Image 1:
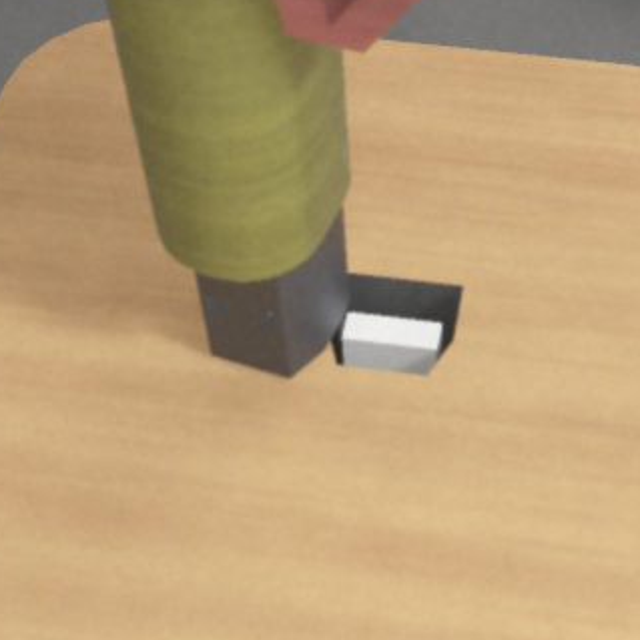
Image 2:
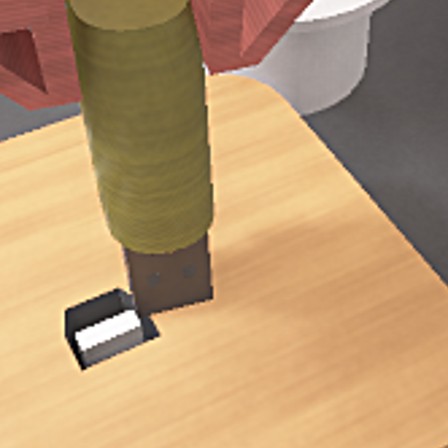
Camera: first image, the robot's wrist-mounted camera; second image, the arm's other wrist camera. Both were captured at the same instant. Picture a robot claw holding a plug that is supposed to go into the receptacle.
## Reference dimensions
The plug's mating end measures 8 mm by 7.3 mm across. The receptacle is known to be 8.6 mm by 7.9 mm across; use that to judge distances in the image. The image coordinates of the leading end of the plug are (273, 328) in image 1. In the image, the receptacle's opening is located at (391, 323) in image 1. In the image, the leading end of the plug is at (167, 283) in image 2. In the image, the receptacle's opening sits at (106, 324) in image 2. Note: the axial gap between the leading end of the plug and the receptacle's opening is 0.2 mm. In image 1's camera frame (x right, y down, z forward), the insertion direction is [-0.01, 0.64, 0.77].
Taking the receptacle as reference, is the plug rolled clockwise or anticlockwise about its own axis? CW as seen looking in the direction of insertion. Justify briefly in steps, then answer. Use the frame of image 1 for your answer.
Across its bottom, its midline runs from (219, 312) to (329, 344)
Matched to the receptacle, that would run from (215, 321) to (333, 335)
So it's rolled about 11° clockwise
Answer: clockwise
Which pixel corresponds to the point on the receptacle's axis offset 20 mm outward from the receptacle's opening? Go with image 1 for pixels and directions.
(383, 102)
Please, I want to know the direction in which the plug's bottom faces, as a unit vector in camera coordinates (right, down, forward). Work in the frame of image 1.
[-0.01, 0.64, 0.77]
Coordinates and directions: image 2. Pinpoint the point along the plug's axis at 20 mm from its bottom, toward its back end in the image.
(148, 144)
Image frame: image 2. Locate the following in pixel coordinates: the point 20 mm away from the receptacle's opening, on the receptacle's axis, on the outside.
(74, 187)
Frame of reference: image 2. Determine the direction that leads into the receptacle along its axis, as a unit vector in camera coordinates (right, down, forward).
[-0.01, 0.64, 0.77]
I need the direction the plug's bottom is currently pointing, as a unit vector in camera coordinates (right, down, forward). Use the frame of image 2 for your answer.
[-0.01, 0.64, 0.77]
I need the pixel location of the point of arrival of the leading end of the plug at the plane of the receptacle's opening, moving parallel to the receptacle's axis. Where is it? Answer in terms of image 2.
(168, 284)
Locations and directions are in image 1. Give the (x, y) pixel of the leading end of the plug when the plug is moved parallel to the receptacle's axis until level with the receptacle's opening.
(274, 329)
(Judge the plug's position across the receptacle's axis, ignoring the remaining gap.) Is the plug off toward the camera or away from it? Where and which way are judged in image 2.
away
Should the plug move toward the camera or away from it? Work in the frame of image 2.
toward
